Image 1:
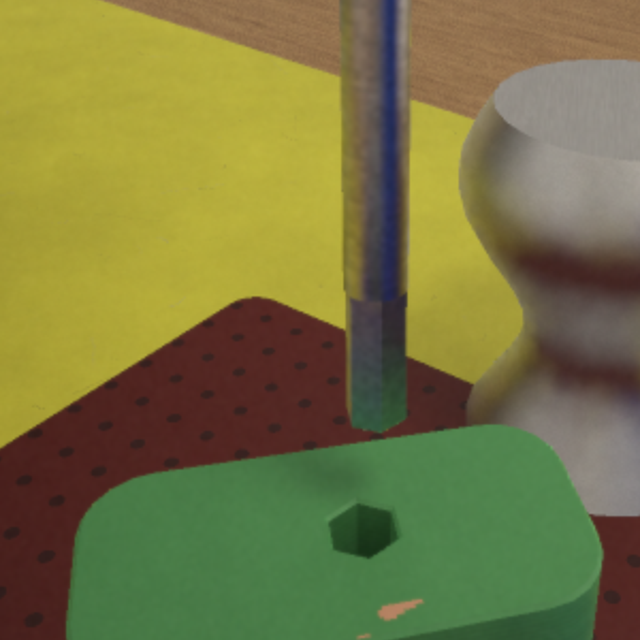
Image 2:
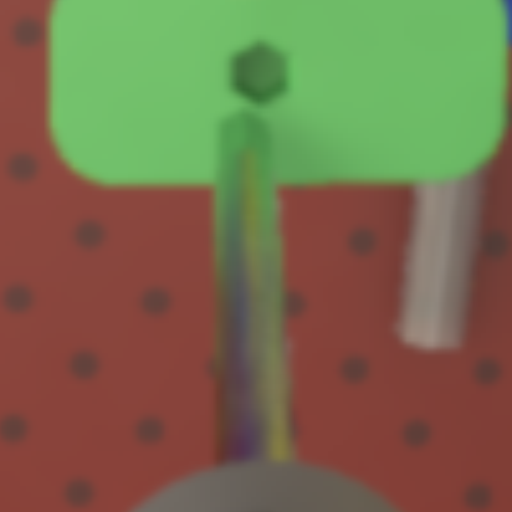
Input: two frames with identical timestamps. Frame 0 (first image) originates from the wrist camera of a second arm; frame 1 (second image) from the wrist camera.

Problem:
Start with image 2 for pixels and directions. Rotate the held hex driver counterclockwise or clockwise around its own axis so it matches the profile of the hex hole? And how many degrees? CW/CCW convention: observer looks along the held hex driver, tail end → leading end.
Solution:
0°
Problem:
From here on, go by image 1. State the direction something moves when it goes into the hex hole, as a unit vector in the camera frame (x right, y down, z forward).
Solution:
[-0.04, 0.92, 0.39]
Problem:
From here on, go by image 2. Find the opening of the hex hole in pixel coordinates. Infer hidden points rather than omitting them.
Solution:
(261, 74)
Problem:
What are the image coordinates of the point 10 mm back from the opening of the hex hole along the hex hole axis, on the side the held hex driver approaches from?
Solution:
(264, 105)
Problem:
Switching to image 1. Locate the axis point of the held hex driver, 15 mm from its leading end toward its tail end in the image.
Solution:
(375, 215)
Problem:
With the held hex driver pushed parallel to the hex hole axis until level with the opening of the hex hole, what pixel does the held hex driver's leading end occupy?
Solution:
(375, 493)
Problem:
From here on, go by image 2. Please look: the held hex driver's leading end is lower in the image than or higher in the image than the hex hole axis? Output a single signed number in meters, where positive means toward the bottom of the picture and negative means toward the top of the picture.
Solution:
0.0029
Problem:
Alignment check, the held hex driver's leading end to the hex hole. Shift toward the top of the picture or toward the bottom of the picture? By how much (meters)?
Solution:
0.0029 m up
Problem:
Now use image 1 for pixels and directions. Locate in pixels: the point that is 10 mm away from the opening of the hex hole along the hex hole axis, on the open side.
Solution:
(363, 407)
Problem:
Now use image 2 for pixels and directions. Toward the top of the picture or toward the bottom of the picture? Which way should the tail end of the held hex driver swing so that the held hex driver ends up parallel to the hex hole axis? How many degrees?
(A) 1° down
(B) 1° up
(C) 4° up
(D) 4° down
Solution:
C
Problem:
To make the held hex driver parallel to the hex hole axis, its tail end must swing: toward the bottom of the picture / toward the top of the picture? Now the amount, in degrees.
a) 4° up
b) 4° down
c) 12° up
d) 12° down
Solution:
a
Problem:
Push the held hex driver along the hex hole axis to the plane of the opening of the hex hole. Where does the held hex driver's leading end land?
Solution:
(242, 112)
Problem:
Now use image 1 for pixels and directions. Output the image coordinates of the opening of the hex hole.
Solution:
(362, 527)
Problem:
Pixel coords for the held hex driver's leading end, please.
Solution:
(376, 416)
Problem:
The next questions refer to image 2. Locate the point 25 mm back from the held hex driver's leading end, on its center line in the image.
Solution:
(248, 256)
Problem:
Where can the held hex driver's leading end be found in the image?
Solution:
(243, 134)
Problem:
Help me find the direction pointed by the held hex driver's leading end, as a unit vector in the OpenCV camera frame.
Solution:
[-0.14, -0.21, 0.97]
